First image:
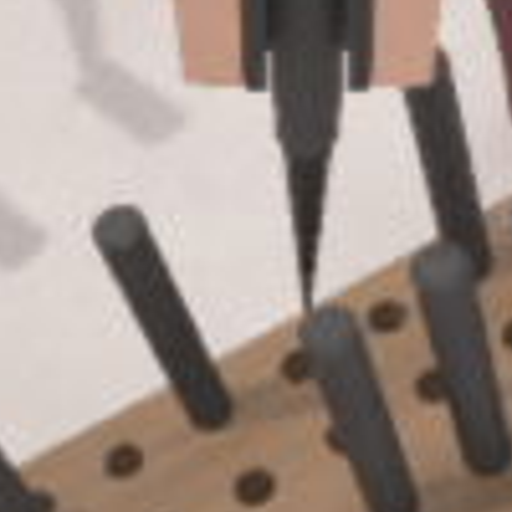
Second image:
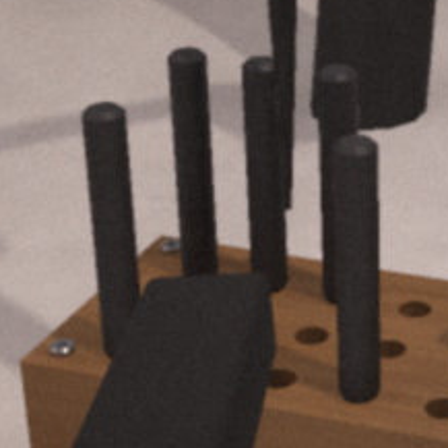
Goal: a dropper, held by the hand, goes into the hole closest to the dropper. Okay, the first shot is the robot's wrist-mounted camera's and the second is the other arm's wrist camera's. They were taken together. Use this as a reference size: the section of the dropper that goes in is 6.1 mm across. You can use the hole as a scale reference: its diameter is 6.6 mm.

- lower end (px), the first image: (307, 306)
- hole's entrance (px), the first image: (346, 436)
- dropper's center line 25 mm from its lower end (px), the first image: (307, 218)
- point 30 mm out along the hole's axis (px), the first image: (302, 324)
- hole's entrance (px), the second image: (311, 335)
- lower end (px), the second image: (288, 209)
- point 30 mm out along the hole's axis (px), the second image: (307, 192)
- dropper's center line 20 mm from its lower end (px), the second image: (285, 99)
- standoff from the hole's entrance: 27.9 mm
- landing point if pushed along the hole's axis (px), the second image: (293, 343)
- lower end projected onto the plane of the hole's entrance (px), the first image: (347, 411)

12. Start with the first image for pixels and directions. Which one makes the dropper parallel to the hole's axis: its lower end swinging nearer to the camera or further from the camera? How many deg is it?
14° nearer

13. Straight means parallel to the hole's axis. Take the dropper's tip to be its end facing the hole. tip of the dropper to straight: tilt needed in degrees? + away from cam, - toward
-14°

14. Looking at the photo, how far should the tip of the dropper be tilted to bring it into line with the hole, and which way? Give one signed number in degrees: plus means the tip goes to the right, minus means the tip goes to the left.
9°

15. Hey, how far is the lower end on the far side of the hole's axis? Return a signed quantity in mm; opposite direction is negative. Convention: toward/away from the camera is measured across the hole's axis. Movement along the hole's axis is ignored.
4.1

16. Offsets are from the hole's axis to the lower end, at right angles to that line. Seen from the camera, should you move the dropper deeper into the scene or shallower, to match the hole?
Shallower
